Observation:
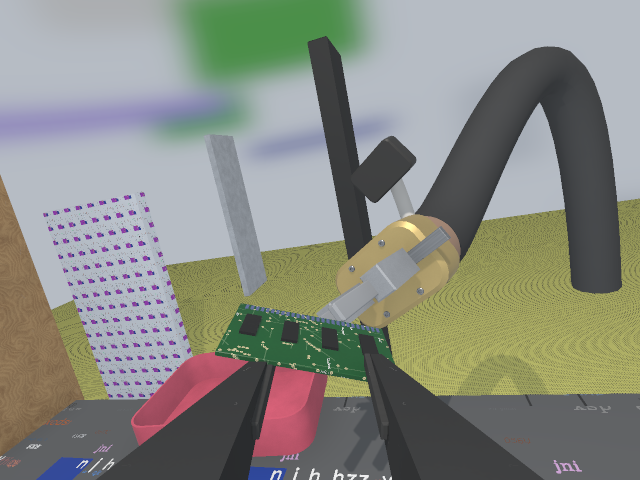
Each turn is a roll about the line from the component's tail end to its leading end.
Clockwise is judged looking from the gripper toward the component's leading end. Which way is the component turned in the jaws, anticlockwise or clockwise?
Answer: clockwise

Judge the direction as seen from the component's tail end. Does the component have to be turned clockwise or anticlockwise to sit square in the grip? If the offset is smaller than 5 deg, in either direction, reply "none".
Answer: anticlockwise
